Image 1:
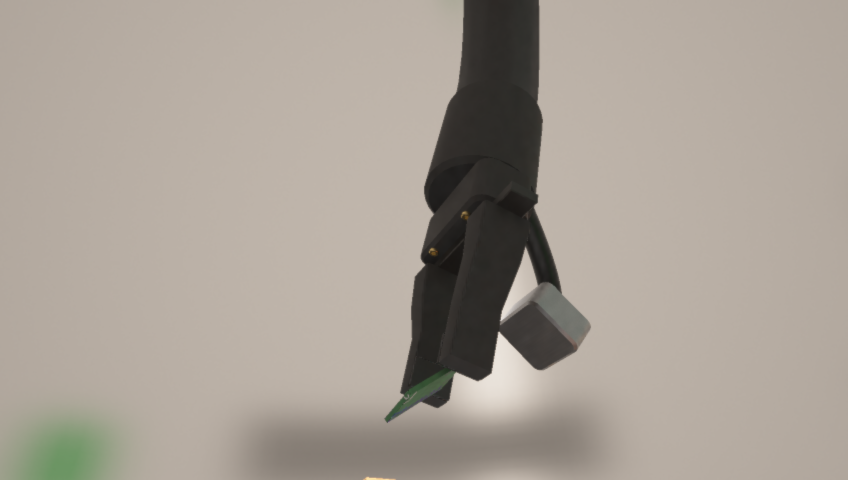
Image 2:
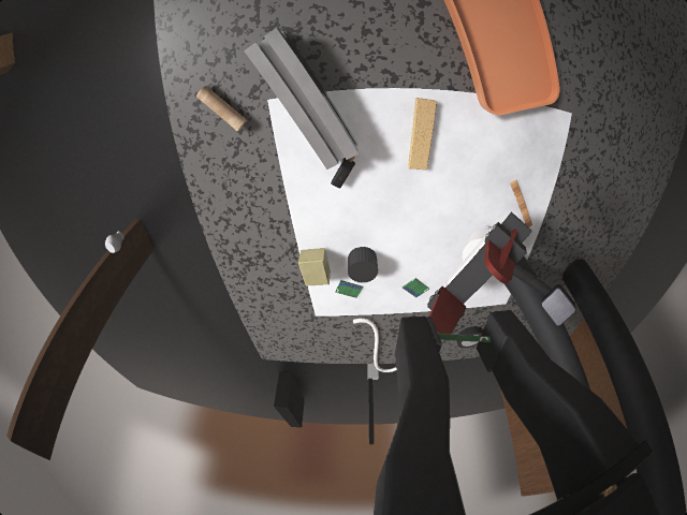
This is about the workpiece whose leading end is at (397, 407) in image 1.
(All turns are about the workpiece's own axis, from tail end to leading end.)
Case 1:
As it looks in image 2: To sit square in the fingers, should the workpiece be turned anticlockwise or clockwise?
anticlockwise
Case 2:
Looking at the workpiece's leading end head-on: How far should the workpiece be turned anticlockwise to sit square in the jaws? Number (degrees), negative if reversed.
-8
